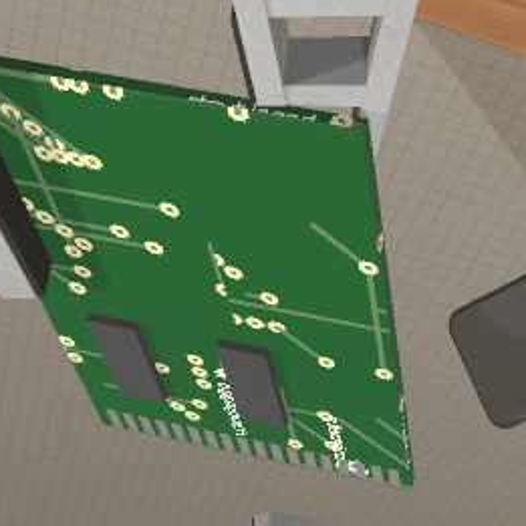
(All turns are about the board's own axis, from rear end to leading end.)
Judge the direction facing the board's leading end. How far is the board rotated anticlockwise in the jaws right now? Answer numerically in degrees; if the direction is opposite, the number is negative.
14.0

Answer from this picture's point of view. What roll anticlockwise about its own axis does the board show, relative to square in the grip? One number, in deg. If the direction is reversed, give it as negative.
-14.0

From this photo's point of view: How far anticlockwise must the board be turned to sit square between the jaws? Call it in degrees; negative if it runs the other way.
14.0

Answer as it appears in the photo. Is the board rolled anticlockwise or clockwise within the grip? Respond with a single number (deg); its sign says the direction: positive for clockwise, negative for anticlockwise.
14.0
